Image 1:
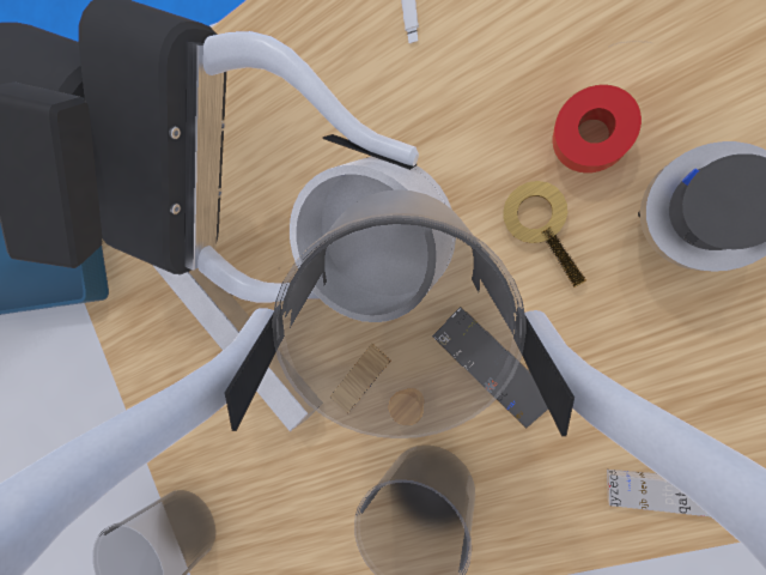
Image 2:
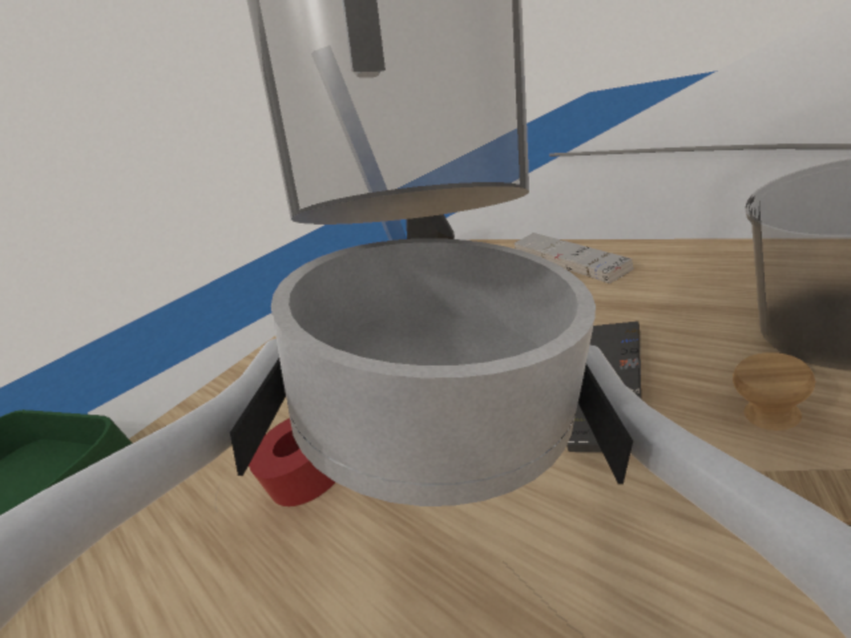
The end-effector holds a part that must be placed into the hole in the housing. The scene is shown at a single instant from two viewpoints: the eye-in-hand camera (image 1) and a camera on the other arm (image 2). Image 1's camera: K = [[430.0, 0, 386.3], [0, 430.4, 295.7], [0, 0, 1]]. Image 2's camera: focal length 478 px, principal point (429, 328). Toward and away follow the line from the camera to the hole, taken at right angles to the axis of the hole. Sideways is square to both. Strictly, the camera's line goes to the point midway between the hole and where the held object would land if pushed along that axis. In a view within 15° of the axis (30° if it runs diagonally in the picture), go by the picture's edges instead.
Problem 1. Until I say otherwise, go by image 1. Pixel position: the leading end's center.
(398, 267)
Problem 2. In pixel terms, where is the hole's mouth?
(358, 249)
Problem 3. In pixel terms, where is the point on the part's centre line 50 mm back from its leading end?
(398, 336)
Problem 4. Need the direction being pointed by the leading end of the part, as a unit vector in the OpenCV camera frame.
[0.03, -0.40, 0.91]
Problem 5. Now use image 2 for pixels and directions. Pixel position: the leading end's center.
(410, 208)
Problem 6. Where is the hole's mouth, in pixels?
(433, 288)
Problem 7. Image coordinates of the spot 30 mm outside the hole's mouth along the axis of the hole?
(435, 132)
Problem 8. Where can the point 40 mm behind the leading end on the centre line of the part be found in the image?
(388, 24)
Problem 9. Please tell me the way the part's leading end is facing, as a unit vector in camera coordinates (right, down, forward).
[0.12, 0.98, 0.15]
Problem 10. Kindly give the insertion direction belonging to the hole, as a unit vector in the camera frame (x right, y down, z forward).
[-0.01, 0.87, 0.49]
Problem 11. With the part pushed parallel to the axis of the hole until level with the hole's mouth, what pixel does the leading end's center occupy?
(411, 252)
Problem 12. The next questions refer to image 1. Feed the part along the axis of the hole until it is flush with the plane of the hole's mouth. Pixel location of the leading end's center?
(409, 257)
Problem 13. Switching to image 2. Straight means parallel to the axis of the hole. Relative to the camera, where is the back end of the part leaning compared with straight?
Away from the camera
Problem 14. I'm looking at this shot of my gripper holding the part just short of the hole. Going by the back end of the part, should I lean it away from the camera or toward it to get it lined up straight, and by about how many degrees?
Toward the camera, 21°
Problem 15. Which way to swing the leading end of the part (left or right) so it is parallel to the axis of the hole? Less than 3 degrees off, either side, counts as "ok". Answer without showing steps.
Left
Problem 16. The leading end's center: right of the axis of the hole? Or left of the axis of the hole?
Left
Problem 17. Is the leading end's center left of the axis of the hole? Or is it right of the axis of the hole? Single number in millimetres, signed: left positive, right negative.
5
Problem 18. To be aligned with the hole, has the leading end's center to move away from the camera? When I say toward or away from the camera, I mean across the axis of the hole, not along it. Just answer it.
No
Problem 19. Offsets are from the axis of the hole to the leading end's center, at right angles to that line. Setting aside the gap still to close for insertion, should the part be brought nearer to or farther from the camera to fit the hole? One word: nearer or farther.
nearer
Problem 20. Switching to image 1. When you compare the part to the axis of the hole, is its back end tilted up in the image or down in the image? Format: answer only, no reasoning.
Down
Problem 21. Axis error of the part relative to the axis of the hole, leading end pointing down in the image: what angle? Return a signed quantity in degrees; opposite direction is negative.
-13
